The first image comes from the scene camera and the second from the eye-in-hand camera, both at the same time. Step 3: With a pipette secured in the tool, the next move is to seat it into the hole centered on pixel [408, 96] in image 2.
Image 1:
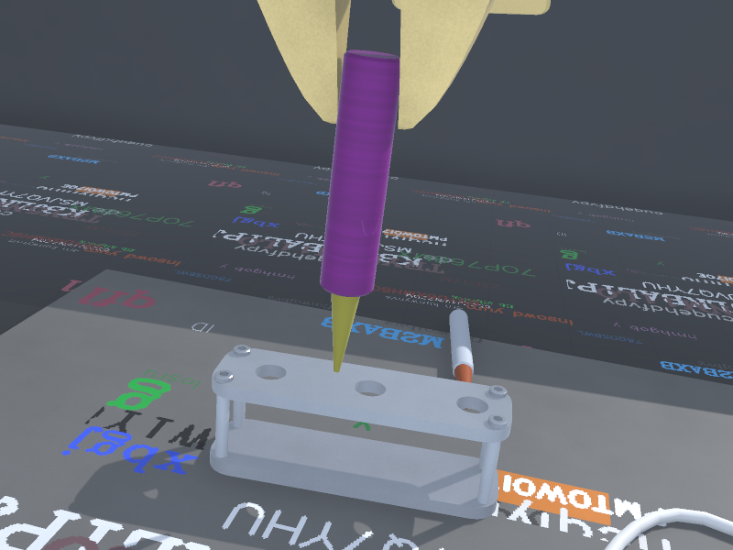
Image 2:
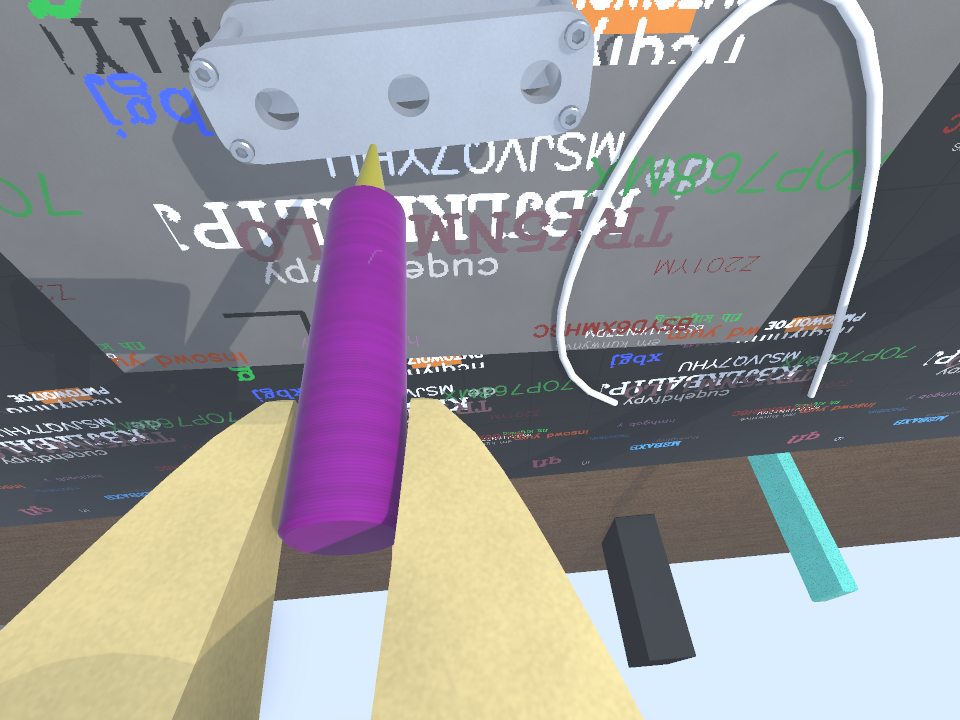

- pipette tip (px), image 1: [336, 370]
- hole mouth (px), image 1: [370, 388]
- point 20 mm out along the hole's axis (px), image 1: [375, 340]
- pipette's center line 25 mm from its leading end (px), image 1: [343, 308]
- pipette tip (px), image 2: [373, 147]
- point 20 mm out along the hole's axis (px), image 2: [407, 130]
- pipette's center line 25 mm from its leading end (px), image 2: [369, 197]
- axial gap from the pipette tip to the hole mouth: 9.8 mm
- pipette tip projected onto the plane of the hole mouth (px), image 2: [375, 130]
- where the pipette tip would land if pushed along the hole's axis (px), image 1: [334, 394]
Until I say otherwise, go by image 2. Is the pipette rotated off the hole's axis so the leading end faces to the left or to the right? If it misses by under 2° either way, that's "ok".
ok
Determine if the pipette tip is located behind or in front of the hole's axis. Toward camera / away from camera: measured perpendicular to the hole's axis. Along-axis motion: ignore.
behind
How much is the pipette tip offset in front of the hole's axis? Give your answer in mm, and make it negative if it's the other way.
-12.1
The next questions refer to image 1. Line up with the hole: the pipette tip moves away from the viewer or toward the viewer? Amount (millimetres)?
7.4 mm away
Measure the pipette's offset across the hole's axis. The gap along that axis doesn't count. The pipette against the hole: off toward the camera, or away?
toward the camera
